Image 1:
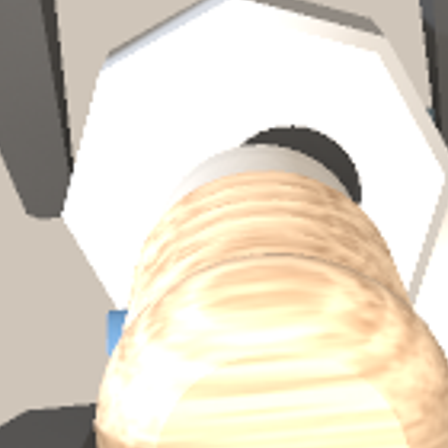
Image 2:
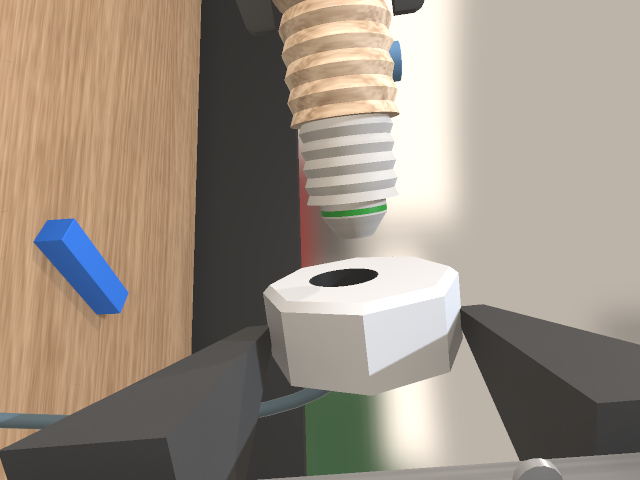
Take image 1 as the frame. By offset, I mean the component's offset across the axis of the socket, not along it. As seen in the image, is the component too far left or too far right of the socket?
Too far left
